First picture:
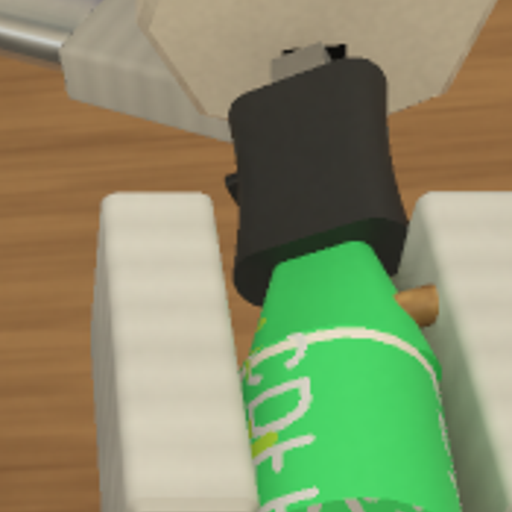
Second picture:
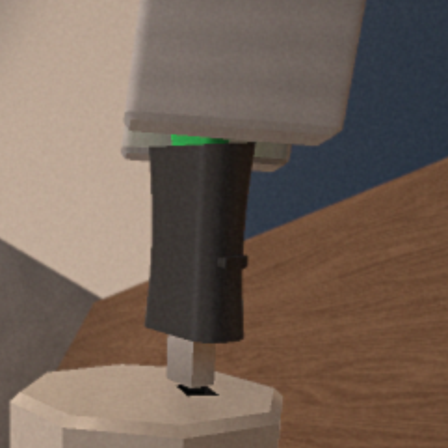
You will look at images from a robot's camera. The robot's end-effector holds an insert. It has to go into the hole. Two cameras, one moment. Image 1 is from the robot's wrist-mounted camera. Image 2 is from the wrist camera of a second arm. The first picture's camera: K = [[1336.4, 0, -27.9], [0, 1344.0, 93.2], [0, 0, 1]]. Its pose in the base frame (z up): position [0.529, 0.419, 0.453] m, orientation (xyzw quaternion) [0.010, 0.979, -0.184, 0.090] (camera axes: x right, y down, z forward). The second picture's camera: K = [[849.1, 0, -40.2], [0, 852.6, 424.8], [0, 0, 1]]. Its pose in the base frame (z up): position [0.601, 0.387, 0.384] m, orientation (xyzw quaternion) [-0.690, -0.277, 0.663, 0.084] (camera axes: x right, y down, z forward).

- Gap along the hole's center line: 1 mm
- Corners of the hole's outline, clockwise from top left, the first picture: [282, 50], [345, 44], [347, 76], [284, 82]
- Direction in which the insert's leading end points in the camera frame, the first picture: [0.13, -0.60, 0.79]
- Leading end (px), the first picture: [302, 62]
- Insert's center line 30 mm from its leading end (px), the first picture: [334, 372]
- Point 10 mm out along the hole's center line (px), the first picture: [328, 150]
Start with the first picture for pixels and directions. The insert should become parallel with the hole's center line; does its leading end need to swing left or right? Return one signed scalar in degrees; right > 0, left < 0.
-1
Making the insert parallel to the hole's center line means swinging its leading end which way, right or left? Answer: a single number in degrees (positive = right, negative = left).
-1
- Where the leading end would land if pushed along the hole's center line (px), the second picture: [189, 392]
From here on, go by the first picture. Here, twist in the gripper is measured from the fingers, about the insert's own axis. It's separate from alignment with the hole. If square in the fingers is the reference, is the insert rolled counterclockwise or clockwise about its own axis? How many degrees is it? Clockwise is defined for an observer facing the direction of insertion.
Counterclockwise, 30°
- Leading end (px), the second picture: [189, 382]
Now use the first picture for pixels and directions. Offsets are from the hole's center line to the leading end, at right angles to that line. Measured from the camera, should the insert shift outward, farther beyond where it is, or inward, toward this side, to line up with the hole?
Outward
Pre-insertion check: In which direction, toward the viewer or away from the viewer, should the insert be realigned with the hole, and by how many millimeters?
Away from the viewer, 1 mm
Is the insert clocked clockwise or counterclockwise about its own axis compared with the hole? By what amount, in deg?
Counterclockwise, 20°
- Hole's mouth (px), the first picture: [315, 63]
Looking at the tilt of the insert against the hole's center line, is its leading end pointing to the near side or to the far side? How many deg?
Far side, 2°
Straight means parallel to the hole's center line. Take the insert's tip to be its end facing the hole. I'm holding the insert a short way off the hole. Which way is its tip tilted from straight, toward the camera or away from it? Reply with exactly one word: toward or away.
away
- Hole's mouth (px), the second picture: [196, 390]
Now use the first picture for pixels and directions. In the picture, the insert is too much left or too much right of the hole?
Too much left
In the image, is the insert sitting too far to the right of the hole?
No
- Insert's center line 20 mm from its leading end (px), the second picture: [199, 160]
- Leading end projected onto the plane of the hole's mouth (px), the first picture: [300, 54]
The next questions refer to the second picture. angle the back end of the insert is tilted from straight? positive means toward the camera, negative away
+2°
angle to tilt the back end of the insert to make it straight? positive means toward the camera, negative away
-2°
